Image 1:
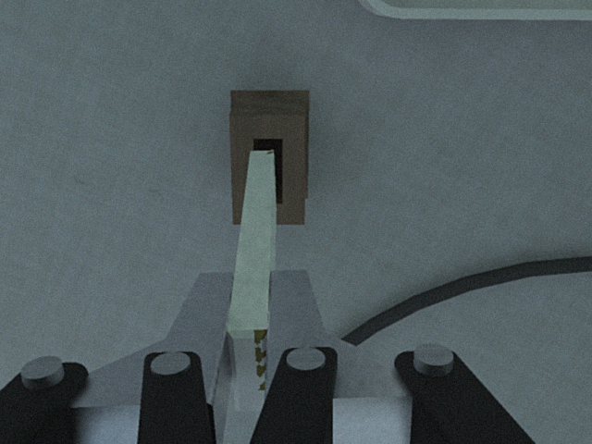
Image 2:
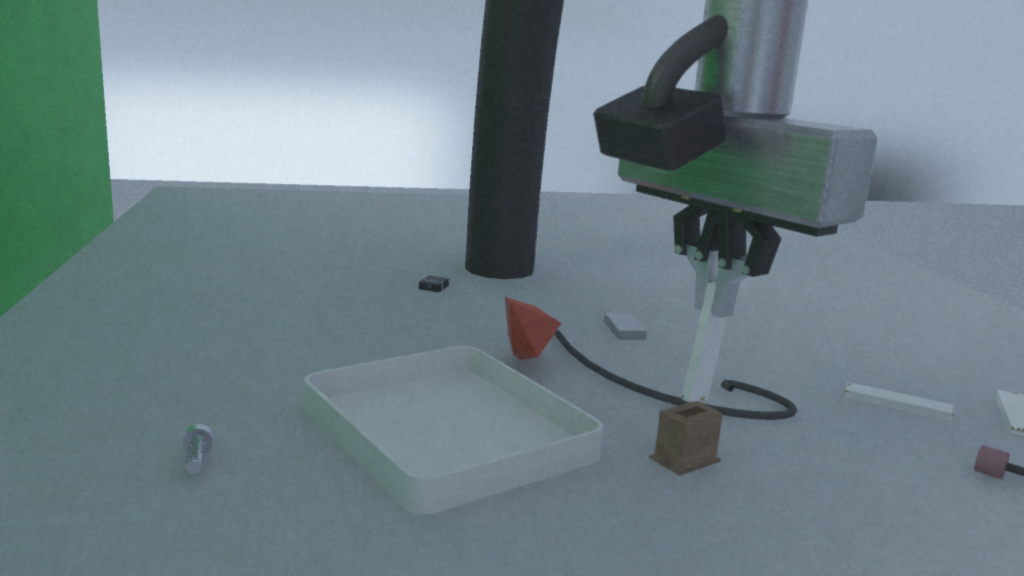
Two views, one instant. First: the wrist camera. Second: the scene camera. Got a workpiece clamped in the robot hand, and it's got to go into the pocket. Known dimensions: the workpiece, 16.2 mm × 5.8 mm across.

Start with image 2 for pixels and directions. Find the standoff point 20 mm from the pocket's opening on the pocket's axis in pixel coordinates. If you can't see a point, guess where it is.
(695, 379)
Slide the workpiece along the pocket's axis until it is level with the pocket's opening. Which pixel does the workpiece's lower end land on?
(692, 412)
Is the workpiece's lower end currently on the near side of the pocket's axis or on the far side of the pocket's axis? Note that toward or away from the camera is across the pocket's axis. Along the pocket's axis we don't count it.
near side
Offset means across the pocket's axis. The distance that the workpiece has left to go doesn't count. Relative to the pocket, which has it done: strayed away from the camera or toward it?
toward
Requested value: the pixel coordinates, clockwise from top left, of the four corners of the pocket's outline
(675, 412), (697, 406), (707, 411), (685, 417)
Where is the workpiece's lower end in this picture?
(694, 400)
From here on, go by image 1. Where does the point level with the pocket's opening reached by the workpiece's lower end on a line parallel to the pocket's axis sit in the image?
(264, 171)
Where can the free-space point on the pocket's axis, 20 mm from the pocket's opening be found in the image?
(266, 195)
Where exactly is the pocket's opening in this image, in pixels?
(268, 172)
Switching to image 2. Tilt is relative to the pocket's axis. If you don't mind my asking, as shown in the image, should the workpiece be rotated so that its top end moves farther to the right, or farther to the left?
Its top end should move 5° farther to the left.
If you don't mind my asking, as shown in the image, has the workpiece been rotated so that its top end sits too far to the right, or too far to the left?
Its top end sits 5° too far to the right.
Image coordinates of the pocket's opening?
(691, 411)
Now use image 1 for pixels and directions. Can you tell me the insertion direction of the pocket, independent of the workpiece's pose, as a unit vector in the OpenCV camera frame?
[-0.02, -0.36, 0.93]
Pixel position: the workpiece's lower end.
(263, 179)
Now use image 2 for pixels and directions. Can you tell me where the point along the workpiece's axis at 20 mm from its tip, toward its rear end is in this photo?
(702, 366)
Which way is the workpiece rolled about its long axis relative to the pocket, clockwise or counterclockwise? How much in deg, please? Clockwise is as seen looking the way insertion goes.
counterclockwise, 2°
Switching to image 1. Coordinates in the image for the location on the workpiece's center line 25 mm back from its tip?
(260, 228)
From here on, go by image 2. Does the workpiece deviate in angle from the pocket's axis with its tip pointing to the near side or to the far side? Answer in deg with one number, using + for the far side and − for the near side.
-6
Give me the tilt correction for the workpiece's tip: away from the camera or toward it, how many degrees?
Away from the camera, 6°
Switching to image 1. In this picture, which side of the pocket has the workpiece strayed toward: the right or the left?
It has strayed toward the left.
